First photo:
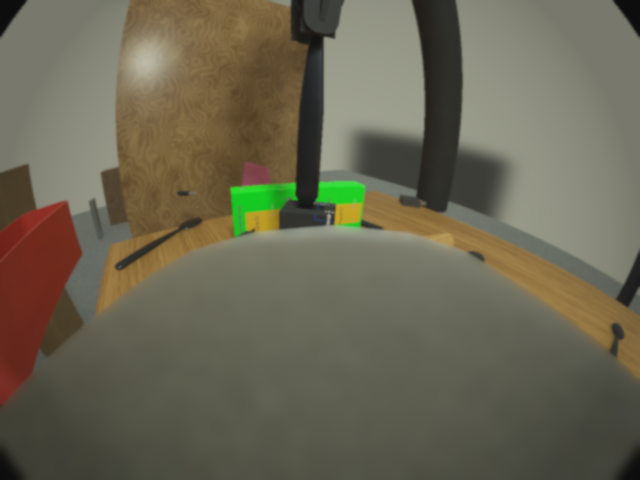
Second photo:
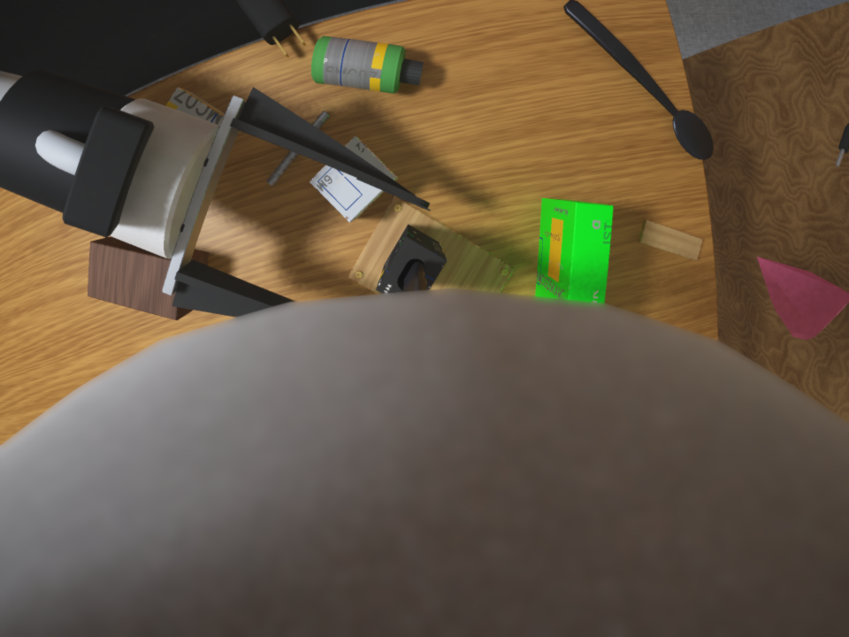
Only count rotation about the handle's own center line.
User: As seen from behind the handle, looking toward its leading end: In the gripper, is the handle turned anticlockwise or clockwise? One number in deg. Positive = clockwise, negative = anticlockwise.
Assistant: 30
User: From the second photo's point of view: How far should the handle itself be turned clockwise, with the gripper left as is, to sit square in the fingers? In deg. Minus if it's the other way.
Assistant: -30
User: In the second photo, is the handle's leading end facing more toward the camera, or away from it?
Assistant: away
